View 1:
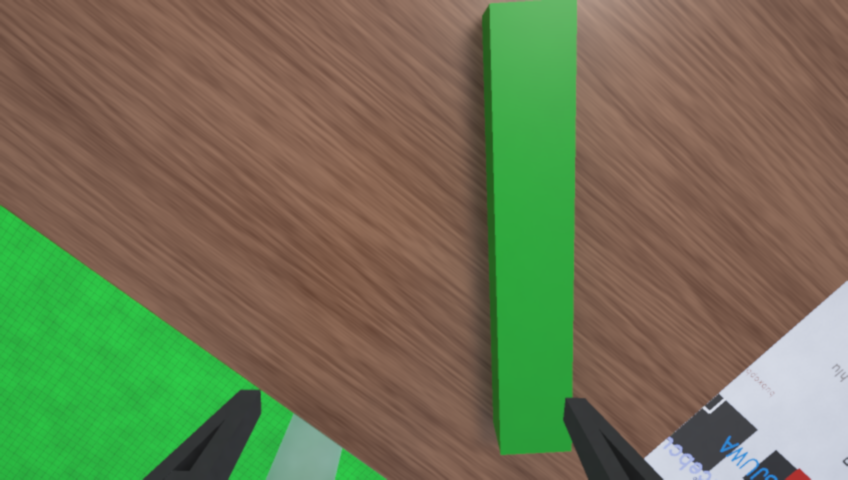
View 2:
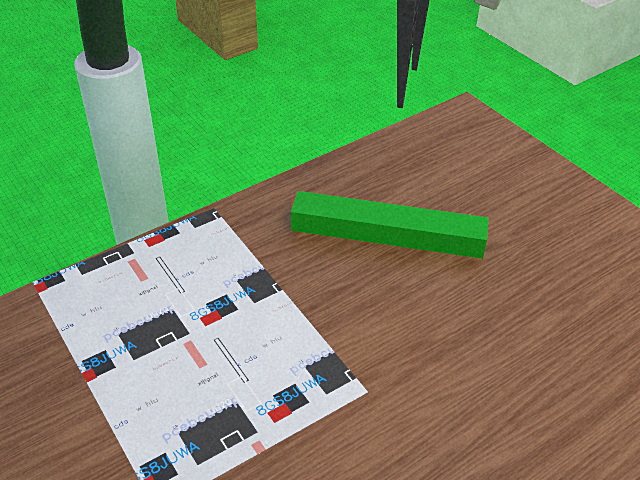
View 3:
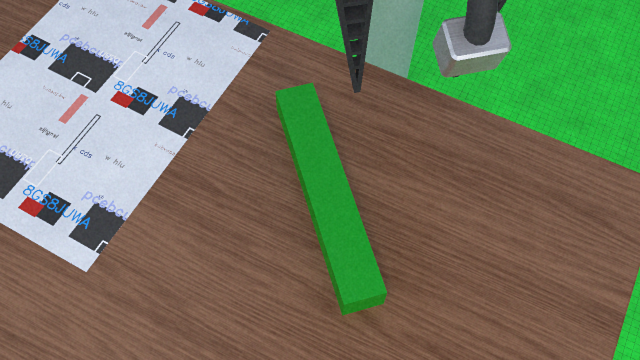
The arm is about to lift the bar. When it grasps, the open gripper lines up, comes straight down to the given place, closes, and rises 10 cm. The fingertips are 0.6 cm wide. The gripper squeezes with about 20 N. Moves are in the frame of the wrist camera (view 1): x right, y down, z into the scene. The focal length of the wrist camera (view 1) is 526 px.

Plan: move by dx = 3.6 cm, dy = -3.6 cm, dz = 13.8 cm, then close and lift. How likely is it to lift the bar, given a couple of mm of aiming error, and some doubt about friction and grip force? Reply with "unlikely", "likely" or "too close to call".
too close to call

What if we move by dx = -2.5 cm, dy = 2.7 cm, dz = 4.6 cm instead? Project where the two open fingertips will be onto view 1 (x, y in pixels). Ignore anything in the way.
(225, 443) and (442, 448)

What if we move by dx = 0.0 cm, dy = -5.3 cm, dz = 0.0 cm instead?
(261, 158) and (564, 167)

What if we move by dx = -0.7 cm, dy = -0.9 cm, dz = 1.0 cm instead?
(245, 352) and (525, 359)

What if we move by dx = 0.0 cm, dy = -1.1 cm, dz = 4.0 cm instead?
(303, 321) and (528, 327)

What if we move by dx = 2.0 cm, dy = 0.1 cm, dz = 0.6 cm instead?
(355, 396) and (642, 404)

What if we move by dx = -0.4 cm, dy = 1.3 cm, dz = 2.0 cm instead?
(268, 428) and (526, 435)

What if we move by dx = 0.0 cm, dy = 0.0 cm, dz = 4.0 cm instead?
(303, 359) and (527, 365)
